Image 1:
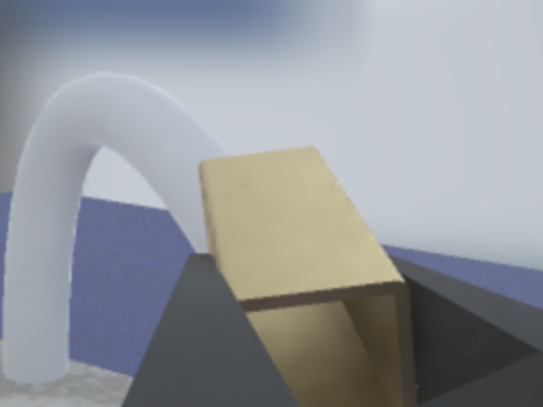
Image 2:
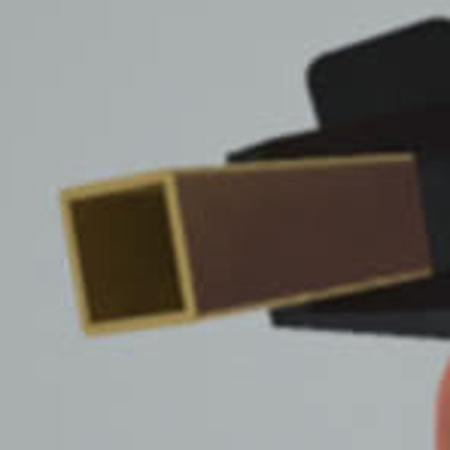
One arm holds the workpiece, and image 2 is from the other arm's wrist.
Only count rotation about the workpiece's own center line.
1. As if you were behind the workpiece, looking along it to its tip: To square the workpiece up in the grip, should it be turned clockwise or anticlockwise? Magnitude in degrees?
clockwise, 8.0°
